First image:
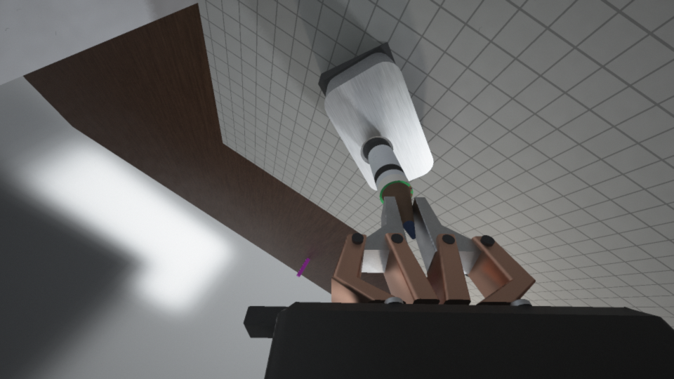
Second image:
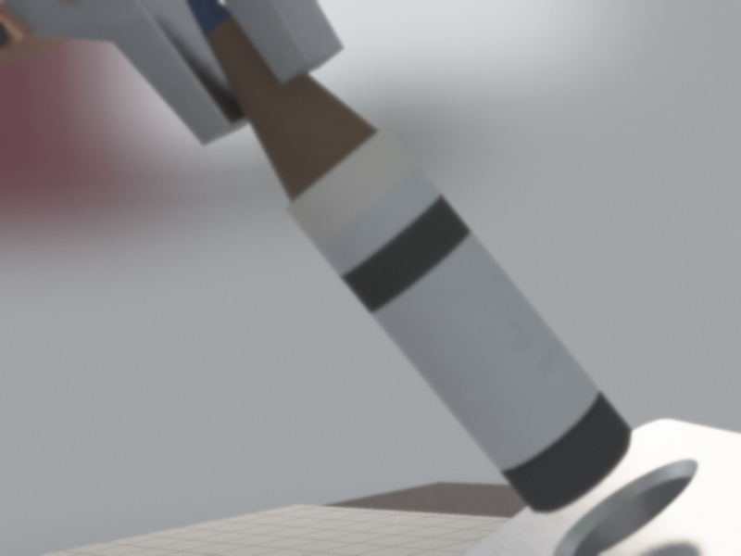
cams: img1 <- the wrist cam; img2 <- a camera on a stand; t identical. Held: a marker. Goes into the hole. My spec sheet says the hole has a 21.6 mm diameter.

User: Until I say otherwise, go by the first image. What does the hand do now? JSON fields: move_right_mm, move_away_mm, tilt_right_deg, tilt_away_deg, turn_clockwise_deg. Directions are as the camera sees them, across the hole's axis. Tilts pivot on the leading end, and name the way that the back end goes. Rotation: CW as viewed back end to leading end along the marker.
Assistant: {"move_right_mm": -1.5, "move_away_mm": 4.3, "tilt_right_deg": -3, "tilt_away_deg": 3, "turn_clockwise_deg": 0}
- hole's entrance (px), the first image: (376, 151)
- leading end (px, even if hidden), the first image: (378, 151)
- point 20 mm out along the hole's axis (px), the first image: (380, 164)
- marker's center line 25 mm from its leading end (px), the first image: (385, 167)
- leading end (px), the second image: (585, 475)
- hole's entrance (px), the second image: (625, 510)
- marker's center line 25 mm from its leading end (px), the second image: (475, 339)
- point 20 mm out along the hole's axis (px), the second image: (545, 398)
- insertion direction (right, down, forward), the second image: [0.58, 0.81, 0.04]
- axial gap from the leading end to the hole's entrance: 8.5 mm
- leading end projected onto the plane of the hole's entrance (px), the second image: (620, 523)
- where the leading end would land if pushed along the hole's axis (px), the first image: (377, 146)
